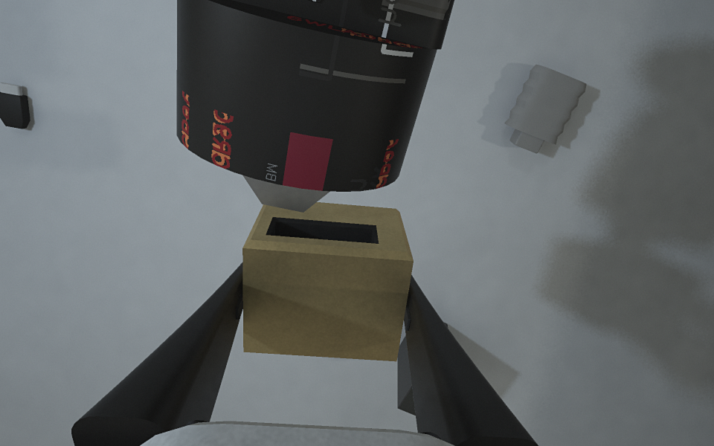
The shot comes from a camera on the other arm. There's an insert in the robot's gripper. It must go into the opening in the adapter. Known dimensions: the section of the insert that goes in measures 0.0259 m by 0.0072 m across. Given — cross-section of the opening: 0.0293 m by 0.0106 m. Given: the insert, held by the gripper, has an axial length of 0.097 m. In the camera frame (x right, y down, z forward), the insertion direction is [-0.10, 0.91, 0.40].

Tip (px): (283, 205)
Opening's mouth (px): (323, 229)
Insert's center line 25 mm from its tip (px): (296, 122)
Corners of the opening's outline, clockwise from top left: (275, 218), (373, 226), (375, 241), (269, 233)
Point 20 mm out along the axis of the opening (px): (328, 163)
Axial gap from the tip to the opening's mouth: 6.5 mm
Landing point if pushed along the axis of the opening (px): (283, 226)

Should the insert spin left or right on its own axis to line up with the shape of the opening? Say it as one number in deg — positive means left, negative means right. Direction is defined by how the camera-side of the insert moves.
-1.3

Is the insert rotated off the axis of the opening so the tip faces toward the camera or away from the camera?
Away
